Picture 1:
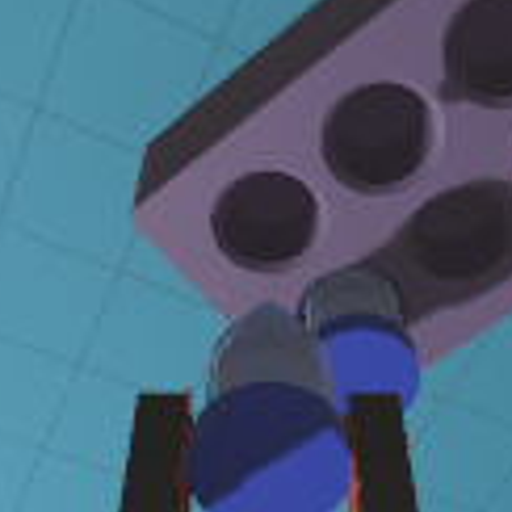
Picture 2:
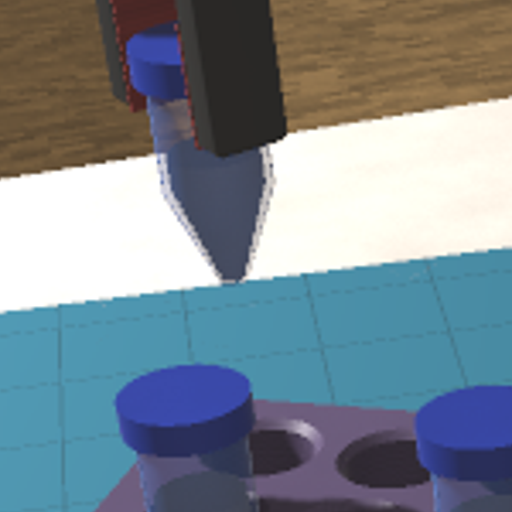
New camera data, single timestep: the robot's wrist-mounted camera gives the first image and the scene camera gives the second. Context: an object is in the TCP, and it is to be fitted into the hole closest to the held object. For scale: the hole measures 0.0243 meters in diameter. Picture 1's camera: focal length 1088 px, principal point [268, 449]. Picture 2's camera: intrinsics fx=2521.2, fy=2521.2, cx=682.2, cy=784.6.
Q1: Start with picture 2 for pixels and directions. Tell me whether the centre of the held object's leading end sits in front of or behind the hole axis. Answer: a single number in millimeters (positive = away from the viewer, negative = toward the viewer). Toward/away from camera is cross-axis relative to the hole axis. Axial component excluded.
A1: 0.2
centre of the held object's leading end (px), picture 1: [268, 311]
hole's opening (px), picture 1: [269, 222]
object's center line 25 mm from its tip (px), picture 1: [268, 379]
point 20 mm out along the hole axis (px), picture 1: [269, 263]
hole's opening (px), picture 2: [260, 447]
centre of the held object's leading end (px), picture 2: [233, 280]
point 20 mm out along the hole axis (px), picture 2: [247, 367]
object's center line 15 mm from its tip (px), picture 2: [223, 215]
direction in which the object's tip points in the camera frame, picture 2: [0.04, 0.81, 0.58]
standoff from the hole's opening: 40.6 mm
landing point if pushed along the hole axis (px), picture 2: [259, 446]
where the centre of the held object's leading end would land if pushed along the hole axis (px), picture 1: [268, 222]
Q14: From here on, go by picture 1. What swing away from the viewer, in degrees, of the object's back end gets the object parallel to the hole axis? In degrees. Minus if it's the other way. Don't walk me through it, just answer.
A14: 0
